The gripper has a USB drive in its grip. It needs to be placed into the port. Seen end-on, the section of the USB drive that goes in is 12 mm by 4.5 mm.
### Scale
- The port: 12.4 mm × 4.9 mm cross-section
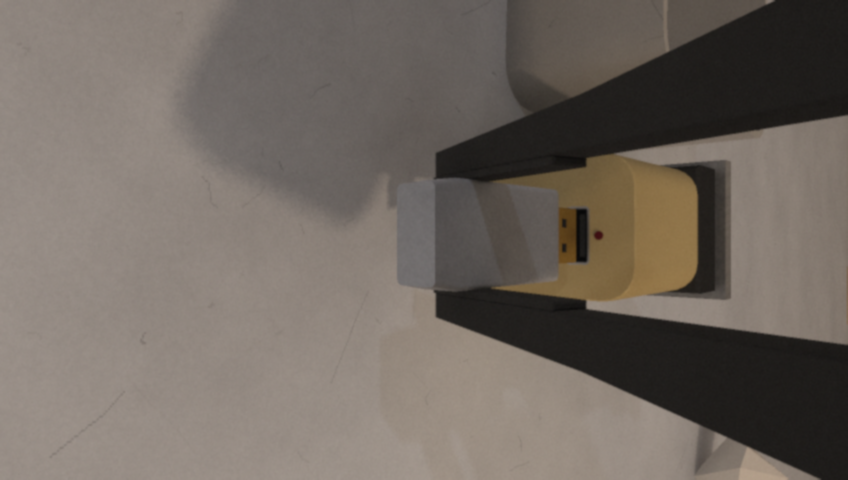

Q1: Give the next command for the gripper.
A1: It's lined up and straight, so push it straight in.
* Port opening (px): [577, 235]
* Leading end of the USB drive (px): [567, 235]
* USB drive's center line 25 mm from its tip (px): [505, 235]
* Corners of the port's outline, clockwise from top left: [567, 208], [587, 208], [587, 262], [567, 262]
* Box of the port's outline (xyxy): [567, 208, 587, 262]
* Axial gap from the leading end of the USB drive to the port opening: 5 mm
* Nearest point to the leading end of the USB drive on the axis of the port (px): [567, 235]
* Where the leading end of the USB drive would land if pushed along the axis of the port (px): [577, 235]
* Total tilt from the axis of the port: 0°
